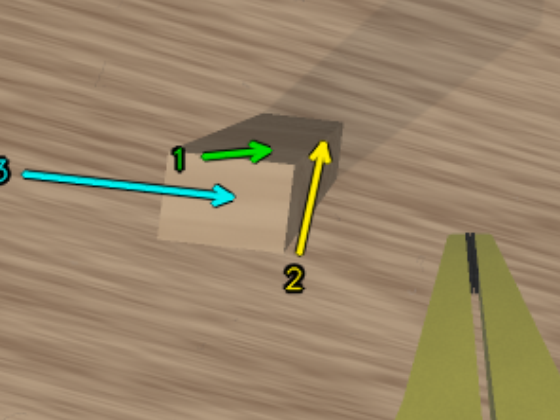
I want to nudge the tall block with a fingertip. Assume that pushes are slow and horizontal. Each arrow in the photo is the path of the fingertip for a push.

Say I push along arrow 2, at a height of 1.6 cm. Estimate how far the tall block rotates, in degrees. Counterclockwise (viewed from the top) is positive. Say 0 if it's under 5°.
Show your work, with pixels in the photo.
The push goes from (299, 252) to (323, 144).
In the photo, it goes mostly up.
The center of mass is at (271, 167). Projected to the push's height, it's at (293, 150).
The push's line passes right of the center of mass.
Pushing up, right of the center of mass, turns it counterclockwise.
Answer: 42
